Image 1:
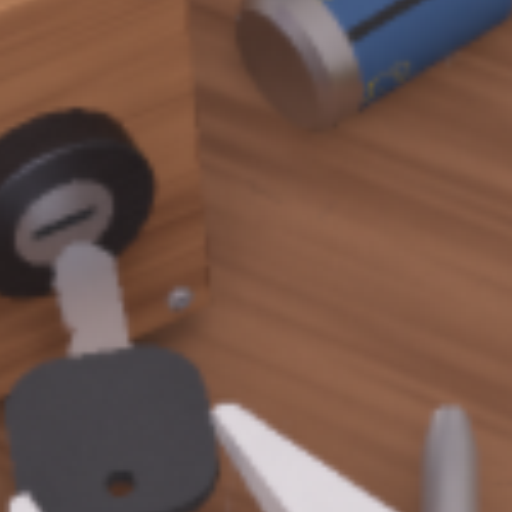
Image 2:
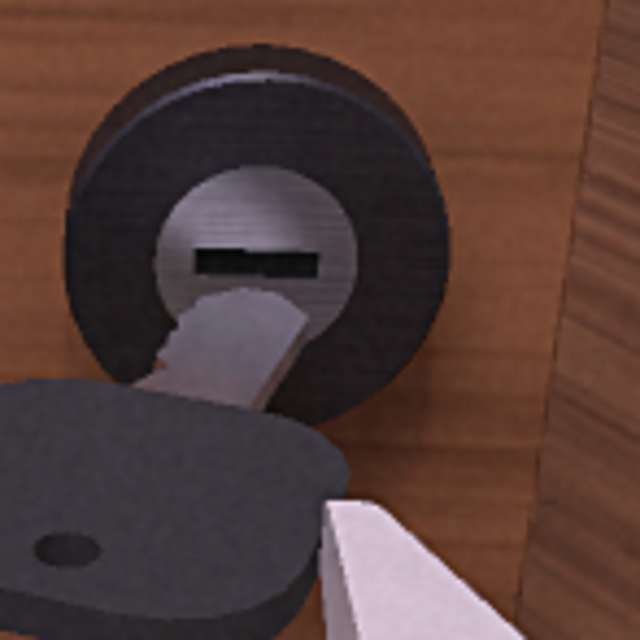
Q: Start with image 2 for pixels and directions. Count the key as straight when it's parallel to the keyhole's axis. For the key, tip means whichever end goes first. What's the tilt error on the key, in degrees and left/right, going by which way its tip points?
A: 18.7° right
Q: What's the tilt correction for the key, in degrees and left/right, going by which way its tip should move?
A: 18.7° left
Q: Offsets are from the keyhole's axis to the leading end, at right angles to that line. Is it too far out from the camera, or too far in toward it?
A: Too far out from the camera, 1.5 mm.
